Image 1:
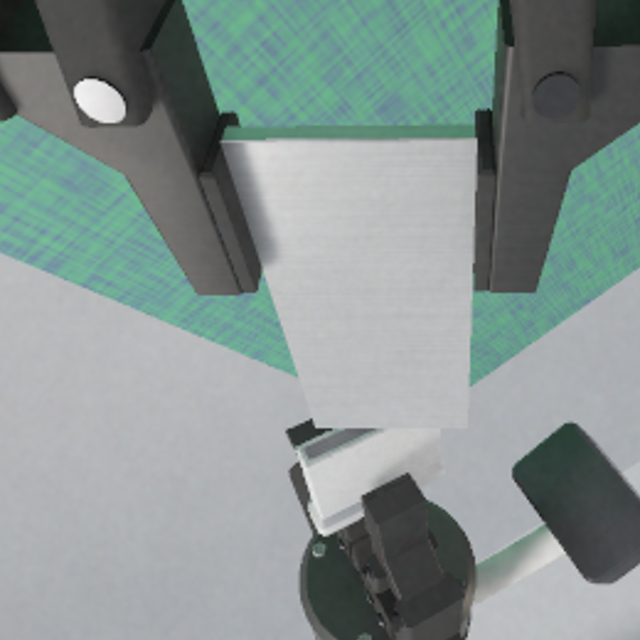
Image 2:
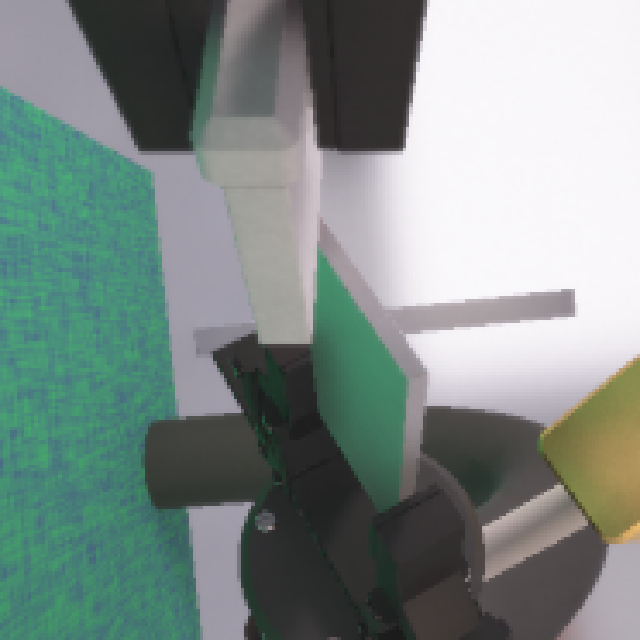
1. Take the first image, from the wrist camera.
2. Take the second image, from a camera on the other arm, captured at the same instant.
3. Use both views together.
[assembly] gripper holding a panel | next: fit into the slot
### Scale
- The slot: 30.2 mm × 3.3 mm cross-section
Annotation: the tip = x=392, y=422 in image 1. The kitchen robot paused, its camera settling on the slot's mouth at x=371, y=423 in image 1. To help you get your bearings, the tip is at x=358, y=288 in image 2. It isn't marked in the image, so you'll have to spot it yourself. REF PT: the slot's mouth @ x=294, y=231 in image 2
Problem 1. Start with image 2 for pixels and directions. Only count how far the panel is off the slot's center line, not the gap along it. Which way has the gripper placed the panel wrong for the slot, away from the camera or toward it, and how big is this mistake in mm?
Toward the camera, 2.4 mm.
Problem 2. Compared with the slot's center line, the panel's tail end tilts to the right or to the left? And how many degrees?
Left, 1 deg
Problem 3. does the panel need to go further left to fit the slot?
yes
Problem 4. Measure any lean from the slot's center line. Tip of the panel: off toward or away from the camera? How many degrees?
Toward, 2°
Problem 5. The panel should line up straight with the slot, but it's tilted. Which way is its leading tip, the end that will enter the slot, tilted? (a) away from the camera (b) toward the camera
b
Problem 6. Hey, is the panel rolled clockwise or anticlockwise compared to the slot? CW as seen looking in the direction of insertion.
Clockwise
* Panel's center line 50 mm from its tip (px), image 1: x=362, y=223
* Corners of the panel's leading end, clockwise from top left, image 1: x=317, y=416, x=467, y=415, x=467, y=428, x=315, y=429
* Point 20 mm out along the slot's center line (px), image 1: x=364, y=367
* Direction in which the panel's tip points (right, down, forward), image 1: [0.01, 0.57, 0.82]
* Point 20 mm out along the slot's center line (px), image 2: x=307, y=321
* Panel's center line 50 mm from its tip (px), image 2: x=361, y=441
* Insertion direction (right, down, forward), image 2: [0.00, -0.54, -0.84]
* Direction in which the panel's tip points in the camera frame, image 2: [0.02, -0.50, -0.86]
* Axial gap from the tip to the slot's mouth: 9.8 mm
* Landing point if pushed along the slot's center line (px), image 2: x=355, y=241
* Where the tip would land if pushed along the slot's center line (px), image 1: x=393, y=447
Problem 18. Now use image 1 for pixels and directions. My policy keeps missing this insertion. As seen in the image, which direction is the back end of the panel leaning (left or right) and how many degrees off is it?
Left, 2 degrees
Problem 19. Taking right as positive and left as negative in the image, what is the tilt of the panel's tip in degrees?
2°
